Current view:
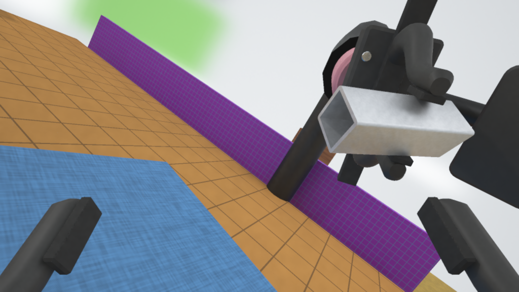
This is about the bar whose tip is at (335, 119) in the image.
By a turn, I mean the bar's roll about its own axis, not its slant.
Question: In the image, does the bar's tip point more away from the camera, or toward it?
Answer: toward
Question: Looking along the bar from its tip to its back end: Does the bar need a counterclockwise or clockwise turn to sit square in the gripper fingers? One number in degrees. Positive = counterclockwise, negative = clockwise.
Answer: 29
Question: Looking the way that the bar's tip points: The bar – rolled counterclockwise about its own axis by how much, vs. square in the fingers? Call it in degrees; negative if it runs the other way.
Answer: 29
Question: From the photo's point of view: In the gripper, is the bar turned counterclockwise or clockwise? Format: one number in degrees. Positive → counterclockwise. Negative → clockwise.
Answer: -29
